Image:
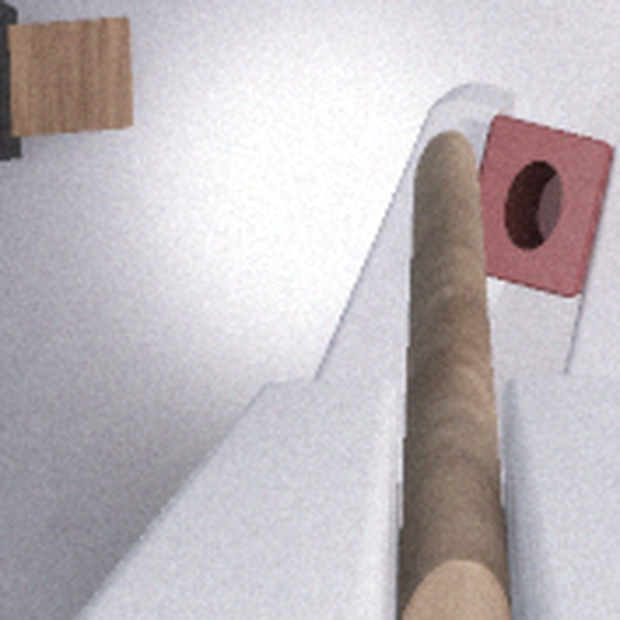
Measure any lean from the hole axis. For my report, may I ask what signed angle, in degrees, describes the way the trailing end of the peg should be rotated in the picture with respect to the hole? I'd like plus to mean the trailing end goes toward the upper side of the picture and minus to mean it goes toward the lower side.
+16°
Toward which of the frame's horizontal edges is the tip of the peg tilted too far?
Toward the top edge
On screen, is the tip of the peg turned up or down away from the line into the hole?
up
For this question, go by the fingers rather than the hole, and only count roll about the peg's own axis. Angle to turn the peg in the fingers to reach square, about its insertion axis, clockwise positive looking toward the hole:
-9°
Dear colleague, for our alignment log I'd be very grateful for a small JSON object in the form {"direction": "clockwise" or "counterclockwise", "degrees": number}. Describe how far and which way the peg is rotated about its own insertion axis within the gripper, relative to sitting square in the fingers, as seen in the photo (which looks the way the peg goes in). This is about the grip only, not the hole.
{"direction": "clockwise", "degrees": 9}
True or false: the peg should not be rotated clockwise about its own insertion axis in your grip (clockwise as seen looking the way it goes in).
True
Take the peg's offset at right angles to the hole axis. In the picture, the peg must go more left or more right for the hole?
More right
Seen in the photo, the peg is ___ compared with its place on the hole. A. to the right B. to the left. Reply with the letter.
B
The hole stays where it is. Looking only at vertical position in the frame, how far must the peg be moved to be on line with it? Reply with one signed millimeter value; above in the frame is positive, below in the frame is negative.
-1.8 mm
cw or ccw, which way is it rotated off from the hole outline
ccw
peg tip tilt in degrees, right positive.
-7
